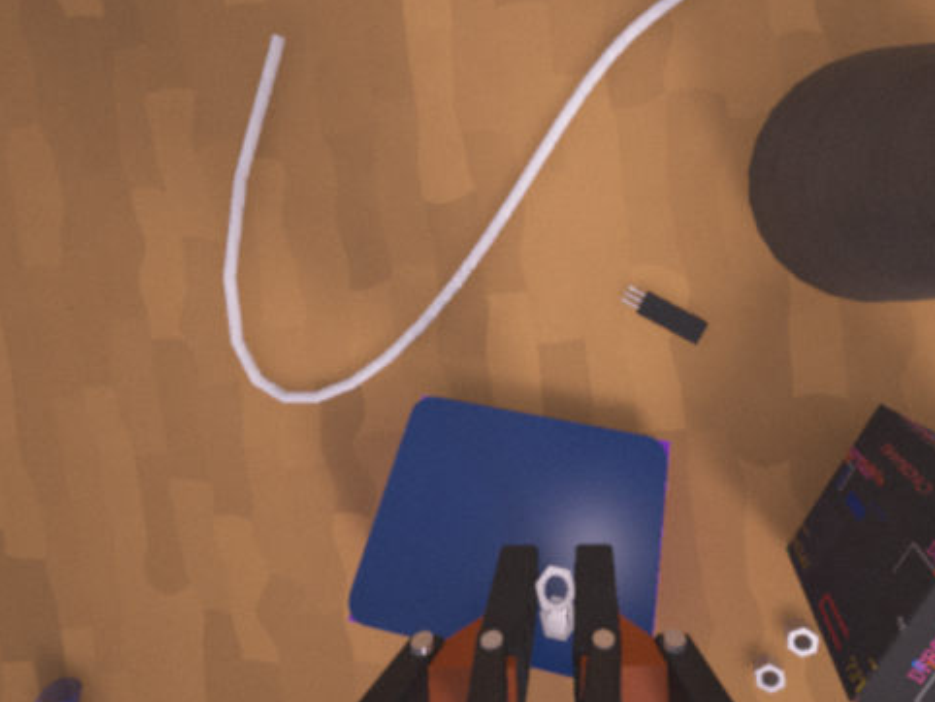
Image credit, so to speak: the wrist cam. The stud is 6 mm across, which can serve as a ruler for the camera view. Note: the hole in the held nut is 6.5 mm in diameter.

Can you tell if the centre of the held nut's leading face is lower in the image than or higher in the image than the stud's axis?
Higher
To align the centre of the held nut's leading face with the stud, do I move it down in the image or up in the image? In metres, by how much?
0.0079 m down
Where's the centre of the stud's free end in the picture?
(556, 621)
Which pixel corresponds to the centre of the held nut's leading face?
(556, 587)
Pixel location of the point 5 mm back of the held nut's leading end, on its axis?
(555, 589)
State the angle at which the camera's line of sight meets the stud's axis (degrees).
7
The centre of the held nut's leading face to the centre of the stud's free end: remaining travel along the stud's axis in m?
Unclear when looking along the axis: roughly 0.0000 to 0.0140 m. A side view would help.
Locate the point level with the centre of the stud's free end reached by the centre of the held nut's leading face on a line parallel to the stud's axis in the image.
(557, 587)
